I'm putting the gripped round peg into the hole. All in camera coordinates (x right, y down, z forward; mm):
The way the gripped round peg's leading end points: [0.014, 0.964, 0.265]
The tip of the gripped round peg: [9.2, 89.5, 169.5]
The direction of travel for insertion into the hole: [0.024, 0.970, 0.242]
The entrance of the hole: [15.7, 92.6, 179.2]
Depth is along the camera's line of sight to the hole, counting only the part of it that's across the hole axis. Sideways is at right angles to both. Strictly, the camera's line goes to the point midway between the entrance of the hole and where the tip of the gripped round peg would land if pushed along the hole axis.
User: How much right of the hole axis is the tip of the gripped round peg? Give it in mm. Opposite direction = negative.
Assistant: -5.8
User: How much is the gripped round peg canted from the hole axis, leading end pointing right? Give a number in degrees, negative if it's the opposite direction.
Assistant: -1
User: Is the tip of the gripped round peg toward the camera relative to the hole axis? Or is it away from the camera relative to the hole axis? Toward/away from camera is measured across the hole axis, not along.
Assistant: Toward
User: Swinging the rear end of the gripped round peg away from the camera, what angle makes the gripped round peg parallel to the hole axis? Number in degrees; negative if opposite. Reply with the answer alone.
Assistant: 1
